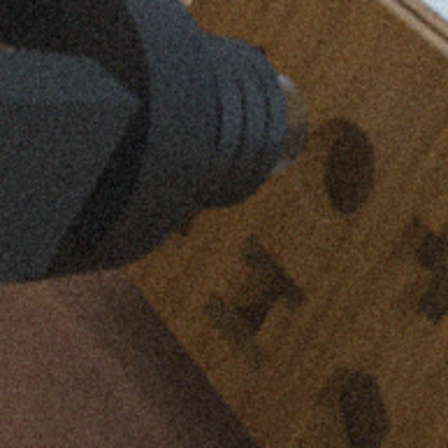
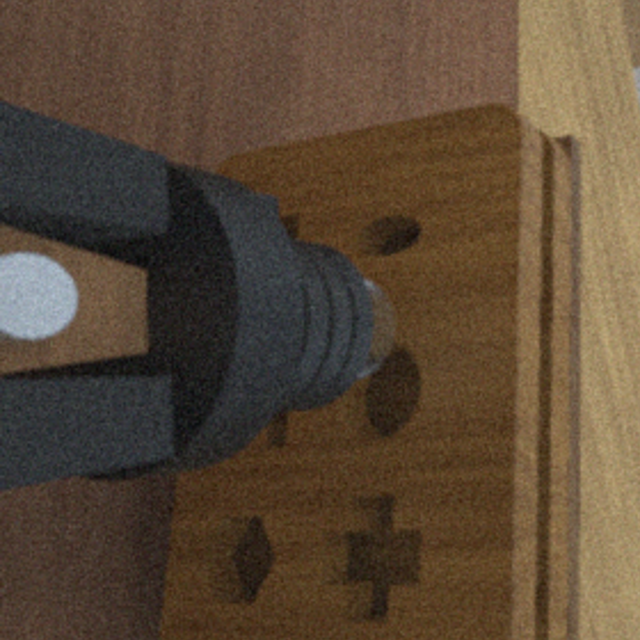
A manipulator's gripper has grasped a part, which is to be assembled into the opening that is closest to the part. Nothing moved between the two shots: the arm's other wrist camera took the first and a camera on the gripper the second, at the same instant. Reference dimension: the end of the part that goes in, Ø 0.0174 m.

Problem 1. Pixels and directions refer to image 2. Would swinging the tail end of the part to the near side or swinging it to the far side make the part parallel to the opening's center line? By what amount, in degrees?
far side, 2 degrees
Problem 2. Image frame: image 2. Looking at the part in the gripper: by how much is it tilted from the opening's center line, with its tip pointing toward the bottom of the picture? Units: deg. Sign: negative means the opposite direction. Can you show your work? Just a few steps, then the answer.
Tip at [355, 328]
50 mm back along its center line: [23, 311]
If it were straight, that would be at [27, 250]
The difference has a component of 61.0 px toward the bottom of the picture
At about 9.02 px/mm, that's 61.0 / 9.02 = 6.8 mm
Its tail end leans asin(6.8 / 50) = 8° that way, so its tip points toward the top of the picture
Final answer: -8
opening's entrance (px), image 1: [334, 169]
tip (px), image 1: [268, 124]
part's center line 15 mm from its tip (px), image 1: [195, 121]
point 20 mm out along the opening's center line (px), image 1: [236, 162]
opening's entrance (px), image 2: [378, 390]
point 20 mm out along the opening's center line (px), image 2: [288, 377]
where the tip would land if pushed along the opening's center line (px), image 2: [390, 337]
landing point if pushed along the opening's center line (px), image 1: [308, 129]
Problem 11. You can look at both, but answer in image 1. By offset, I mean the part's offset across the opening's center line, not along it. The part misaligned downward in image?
No
